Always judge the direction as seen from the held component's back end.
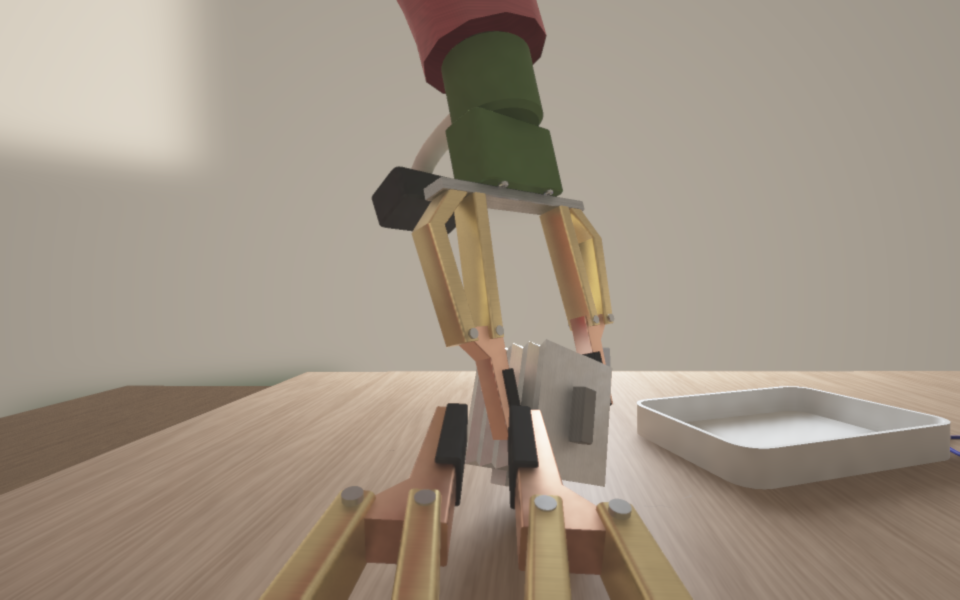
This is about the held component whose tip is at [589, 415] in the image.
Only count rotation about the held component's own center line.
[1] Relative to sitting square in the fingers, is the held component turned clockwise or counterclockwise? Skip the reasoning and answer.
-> counterclockwise
